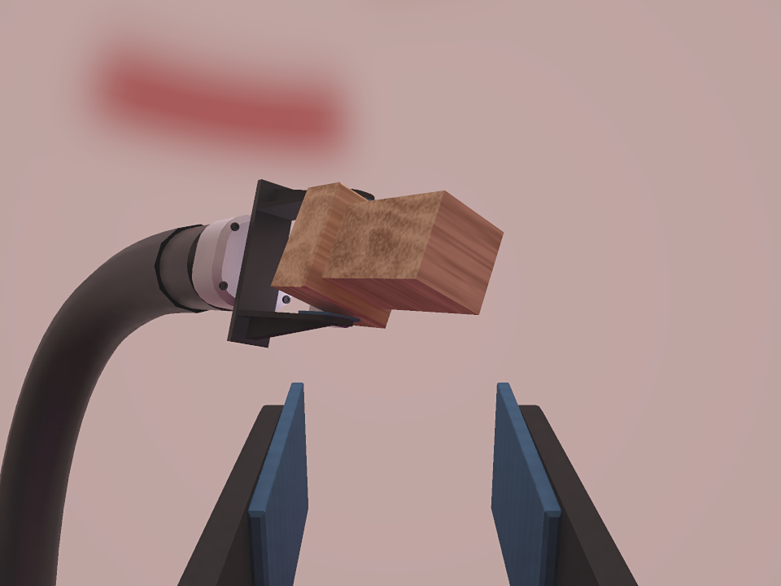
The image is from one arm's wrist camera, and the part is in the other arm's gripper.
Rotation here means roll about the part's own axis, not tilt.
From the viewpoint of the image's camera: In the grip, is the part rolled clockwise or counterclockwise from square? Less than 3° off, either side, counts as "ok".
Clockwise
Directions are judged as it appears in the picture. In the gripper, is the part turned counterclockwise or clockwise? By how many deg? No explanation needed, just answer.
Clockwise, 11°
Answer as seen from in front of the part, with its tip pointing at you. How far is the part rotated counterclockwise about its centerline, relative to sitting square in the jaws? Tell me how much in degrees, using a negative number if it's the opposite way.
-11
